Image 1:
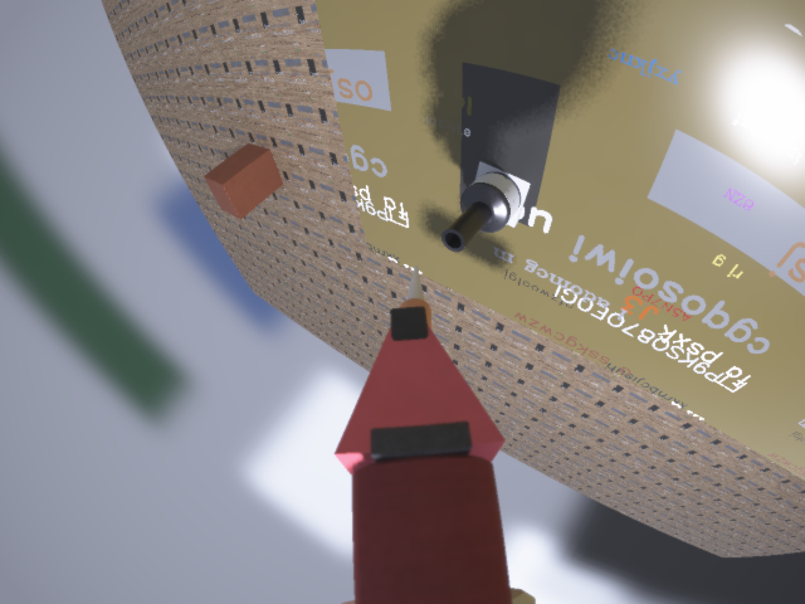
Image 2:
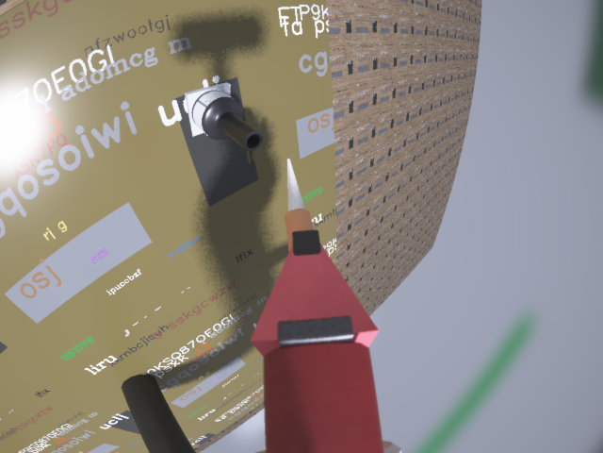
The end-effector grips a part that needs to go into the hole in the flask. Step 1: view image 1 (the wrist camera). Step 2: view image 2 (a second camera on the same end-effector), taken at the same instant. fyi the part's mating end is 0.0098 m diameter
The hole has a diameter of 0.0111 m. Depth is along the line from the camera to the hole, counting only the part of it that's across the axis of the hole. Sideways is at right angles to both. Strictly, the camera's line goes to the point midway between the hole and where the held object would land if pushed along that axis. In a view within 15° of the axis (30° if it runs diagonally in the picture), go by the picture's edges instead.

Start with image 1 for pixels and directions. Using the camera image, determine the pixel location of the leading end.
(416, 267)
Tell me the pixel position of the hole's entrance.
(453, 240)
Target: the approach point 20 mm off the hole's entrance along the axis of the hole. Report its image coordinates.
(436, 257)
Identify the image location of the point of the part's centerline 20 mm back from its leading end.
(415, 286)
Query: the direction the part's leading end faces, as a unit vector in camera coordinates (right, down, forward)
[0.03, -0.58, 0.82]
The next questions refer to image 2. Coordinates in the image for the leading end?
(288, 159)
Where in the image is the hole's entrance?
(253, 141)
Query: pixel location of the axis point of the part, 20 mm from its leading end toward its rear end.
(292, 185)
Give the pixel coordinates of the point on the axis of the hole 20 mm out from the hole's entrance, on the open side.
(269, 153)
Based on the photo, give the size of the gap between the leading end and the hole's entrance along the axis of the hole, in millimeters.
33.1
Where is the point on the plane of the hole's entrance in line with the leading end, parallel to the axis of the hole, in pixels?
(259, 138)
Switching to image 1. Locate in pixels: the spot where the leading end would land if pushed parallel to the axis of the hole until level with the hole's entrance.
(445, 237)
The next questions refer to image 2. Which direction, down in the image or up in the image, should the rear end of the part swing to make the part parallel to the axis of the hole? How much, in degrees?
32 degrees up
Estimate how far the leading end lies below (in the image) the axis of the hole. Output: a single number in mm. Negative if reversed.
-4.0
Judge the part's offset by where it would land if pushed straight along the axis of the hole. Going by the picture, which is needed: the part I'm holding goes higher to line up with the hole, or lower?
lower
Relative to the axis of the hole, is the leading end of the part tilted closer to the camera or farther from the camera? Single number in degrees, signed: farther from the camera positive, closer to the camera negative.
10
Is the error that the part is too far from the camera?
Yes
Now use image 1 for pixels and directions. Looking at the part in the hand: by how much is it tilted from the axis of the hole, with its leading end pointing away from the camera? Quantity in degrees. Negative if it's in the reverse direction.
27
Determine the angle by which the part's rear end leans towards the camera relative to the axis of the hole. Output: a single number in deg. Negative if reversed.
27
